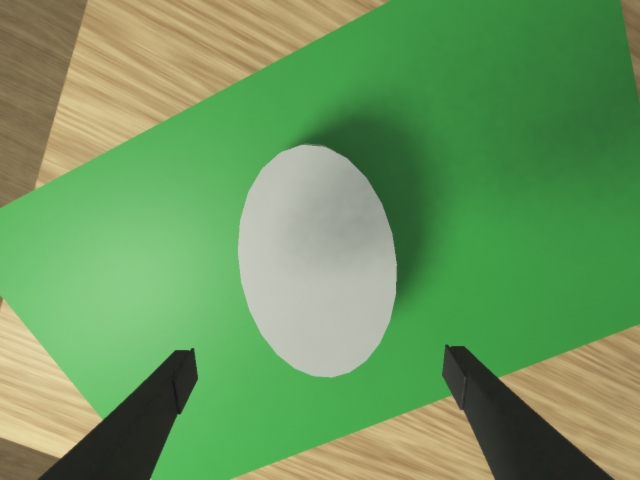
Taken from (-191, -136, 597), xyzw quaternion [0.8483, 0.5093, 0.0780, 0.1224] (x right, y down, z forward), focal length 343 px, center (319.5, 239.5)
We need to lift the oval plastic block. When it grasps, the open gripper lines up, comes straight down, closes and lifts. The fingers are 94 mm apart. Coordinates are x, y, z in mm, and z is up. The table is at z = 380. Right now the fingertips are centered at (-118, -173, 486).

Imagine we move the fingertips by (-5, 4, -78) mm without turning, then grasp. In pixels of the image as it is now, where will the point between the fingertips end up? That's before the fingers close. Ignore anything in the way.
(320, 270)

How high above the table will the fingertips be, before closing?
28 mm

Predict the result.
It's held firmly, and lifts cleanly.

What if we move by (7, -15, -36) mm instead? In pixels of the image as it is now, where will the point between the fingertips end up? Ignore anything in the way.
(299, 338)

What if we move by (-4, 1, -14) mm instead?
(316, 332)
